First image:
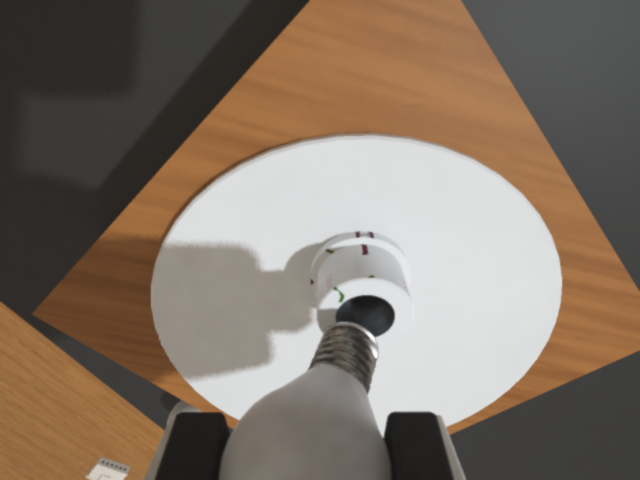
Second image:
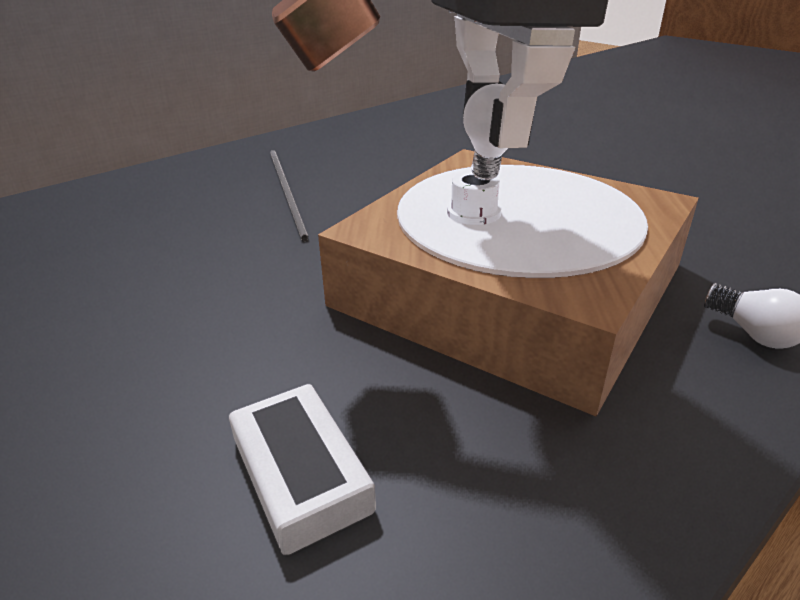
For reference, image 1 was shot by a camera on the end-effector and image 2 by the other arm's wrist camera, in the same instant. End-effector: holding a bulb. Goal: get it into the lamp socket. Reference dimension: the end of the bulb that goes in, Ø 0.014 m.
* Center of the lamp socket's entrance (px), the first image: [365, 317]
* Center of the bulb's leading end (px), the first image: [350, 343]
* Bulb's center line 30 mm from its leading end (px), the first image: [307, 467]
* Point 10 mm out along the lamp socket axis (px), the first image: [369, 349]
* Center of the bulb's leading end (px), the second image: [485, 171]
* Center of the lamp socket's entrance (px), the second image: [475, 179]
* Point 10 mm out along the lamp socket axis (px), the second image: [477, 160]
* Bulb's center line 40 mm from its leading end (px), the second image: [498, 99]
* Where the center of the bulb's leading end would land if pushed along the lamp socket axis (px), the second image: [484, 181]
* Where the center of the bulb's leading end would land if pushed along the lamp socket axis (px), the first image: [349, 327]
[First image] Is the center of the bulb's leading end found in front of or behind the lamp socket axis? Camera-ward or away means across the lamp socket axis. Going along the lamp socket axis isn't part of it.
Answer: Behind
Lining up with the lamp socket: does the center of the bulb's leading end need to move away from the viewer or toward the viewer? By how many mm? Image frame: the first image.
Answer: Toward, 2.7 mm
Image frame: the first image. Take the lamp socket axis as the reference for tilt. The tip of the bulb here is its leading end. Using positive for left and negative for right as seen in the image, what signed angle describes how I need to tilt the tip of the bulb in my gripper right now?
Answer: 17°
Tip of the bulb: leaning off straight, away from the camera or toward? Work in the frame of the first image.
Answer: Away
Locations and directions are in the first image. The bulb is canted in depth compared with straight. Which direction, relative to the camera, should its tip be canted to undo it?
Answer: Toward the camera
